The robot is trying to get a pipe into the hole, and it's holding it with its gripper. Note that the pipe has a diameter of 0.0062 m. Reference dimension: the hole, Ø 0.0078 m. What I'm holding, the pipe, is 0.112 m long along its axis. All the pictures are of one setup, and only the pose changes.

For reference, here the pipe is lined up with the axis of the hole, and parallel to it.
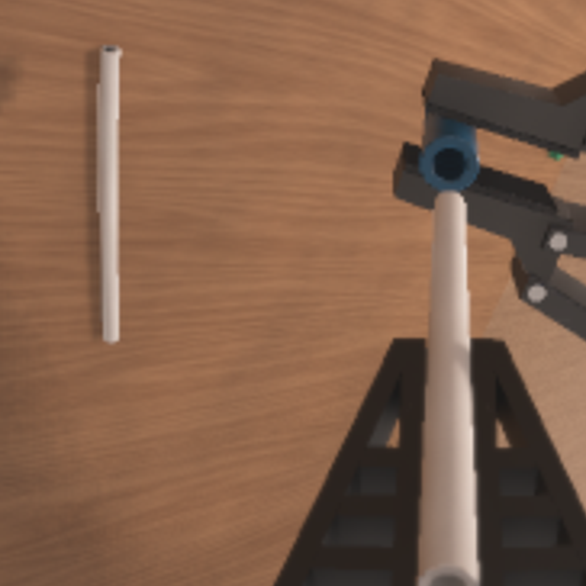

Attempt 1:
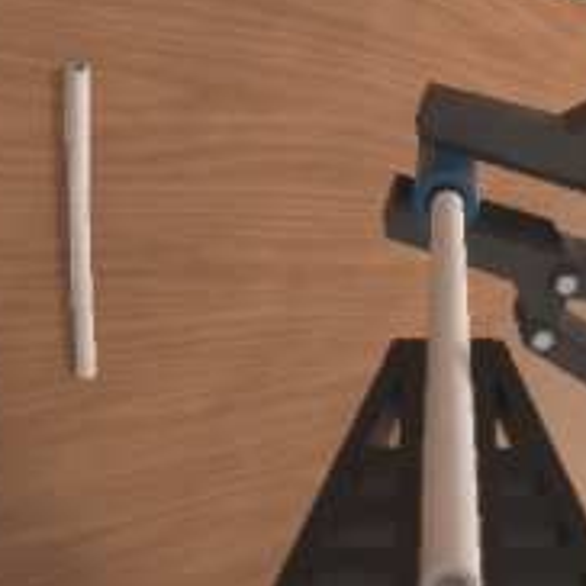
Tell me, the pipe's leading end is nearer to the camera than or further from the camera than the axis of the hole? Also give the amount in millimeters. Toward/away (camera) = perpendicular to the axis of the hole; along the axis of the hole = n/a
0.0 mm
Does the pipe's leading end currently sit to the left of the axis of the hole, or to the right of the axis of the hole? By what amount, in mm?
0.3 mm right
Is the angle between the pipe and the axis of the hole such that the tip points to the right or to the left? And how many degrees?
0°
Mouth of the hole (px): (445, 203)
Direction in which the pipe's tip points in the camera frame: [-0.02, -0.33, 0.94]

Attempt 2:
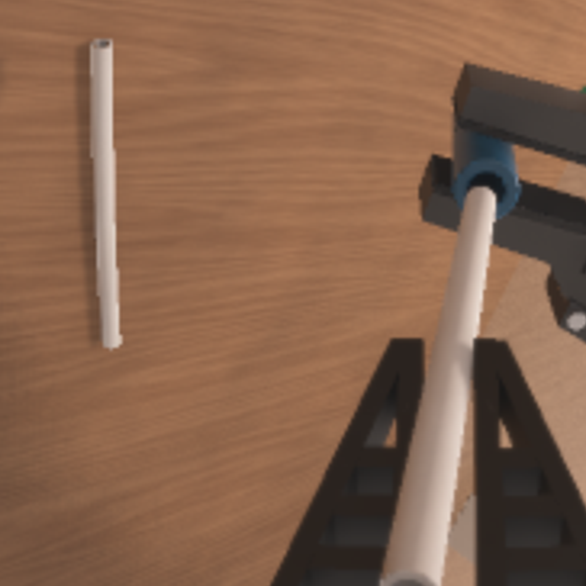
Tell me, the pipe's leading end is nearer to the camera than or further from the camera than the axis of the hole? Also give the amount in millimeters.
1.4 mm further
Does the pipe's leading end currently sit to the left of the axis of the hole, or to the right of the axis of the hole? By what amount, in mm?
1.2 mm left
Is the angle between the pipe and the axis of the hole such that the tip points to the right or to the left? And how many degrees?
5° right
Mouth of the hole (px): (486, 190)
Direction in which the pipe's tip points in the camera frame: [0.08, -0.34, 0.94]

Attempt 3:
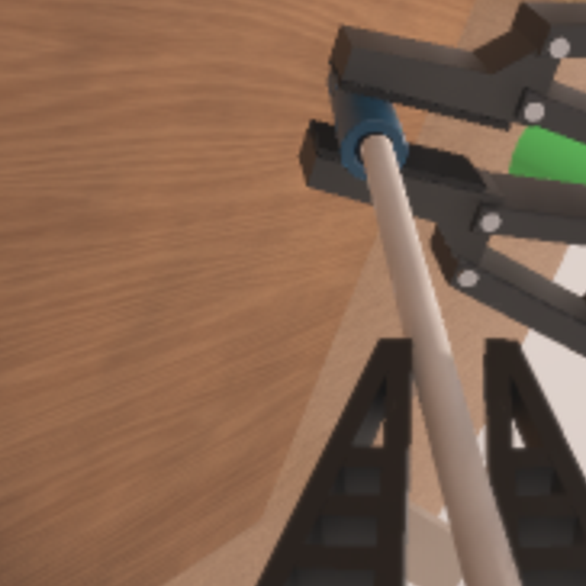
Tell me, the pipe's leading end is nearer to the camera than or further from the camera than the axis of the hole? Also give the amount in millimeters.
1.8 mm nearer
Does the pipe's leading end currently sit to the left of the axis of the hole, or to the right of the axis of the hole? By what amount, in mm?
0.6 mm right
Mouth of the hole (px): (374, 151)
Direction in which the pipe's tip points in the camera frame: [-0.20, -0.51, 0.84]

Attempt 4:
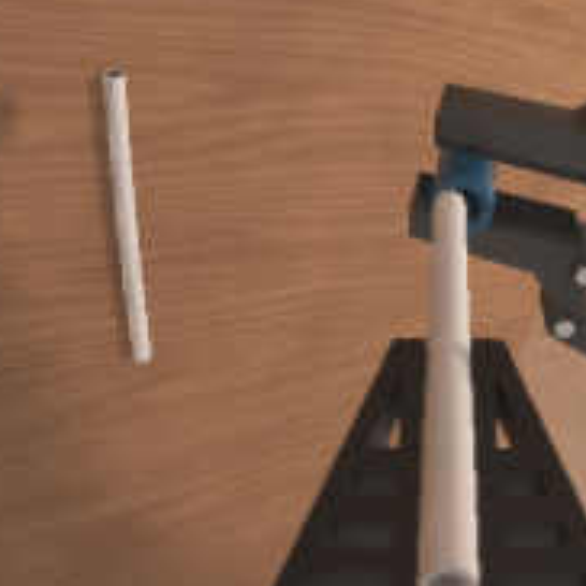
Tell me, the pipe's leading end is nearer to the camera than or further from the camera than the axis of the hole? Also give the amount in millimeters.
3.7 mm nearer
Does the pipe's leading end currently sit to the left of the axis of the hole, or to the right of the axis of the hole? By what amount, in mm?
2.6 mm left
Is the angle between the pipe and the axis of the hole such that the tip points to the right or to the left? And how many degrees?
3° left
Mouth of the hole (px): (461, 207)
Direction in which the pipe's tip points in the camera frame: [-0.01, -0.33, 0.94]

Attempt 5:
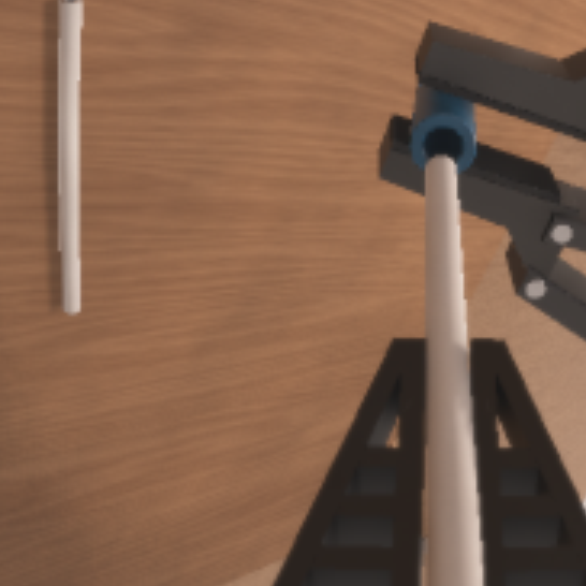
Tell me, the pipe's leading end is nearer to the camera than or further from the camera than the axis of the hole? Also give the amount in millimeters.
4.4 mm further
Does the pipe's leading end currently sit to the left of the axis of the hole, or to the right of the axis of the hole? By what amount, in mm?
0.4 mm left
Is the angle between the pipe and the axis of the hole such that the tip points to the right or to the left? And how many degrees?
2° left
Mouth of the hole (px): (443, 146)
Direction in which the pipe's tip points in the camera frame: [-0.04, -0.44, 0.90]

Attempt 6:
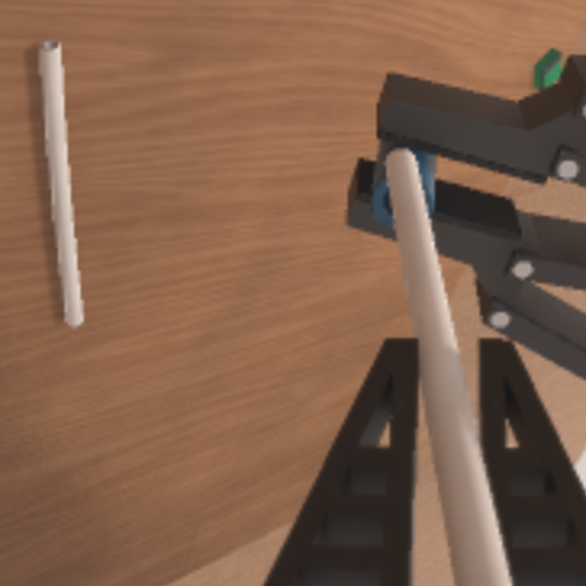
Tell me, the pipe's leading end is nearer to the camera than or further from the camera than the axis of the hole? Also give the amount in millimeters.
12.7 mm nearer
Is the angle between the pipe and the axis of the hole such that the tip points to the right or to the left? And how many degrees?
7° left
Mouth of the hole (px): (402, 203)
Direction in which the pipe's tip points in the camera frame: [-0.14, -0.47, 0.87]
